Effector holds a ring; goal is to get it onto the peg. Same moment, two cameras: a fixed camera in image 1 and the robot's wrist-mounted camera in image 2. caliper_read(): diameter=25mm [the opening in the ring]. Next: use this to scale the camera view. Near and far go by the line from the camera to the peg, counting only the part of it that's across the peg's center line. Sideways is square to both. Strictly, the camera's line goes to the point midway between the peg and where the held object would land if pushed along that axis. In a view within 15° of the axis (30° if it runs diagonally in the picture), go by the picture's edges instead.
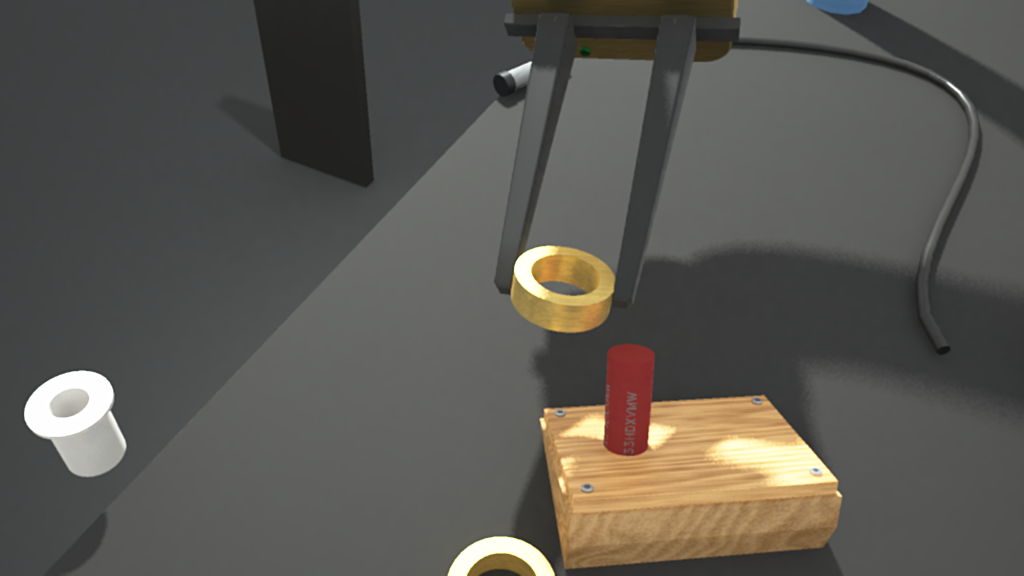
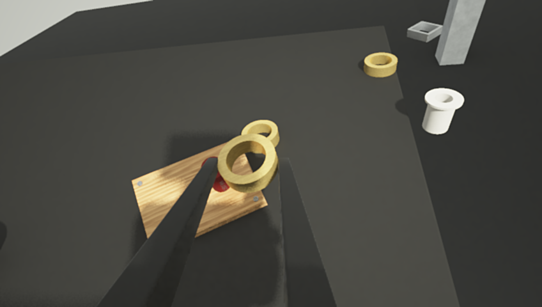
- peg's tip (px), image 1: (631, 353)
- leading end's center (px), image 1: (560, 301)
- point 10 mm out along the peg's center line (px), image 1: (632, 327)
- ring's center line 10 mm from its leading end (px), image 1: (564, 278)
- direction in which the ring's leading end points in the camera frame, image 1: [-0.13, 0.80, 0.58]
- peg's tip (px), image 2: (212, 167)
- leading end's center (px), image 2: (250, 167)
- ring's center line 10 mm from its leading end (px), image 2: (246, 158)
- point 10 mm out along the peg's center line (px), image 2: (209, 162)
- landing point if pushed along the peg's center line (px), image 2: (252, 174)
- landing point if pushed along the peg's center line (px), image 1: (559, 338)
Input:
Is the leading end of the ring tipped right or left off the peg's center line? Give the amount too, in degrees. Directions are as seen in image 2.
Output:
right, 6°
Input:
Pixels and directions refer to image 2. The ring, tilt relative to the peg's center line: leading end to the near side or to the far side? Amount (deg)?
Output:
near side, 16°
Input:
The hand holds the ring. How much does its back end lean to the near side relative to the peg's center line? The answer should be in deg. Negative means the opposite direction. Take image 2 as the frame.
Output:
-16
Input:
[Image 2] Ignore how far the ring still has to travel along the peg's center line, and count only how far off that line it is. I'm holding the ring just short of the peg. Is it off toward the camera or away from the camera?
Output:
It's off toward the camera.
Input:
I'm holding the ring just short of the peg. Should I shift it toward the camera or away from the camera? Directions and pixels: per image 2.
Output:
I should shift it away from the camera.
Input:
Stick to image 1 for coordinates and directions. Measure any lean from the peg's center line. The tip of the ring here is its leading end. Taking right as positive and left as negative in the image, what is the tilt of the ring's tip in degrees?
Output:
-9°
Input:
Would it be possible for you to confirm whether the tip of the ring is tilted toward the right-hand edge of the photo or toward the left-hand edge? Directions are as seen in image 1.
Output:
It is tilted toward the left-hand edge.
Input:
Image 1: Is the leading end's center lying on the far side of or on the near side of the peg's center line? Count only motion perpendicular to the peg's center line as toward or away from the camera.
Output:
far side
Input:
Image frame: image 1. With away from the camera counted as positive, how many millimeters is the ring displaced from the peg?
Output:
10 mm
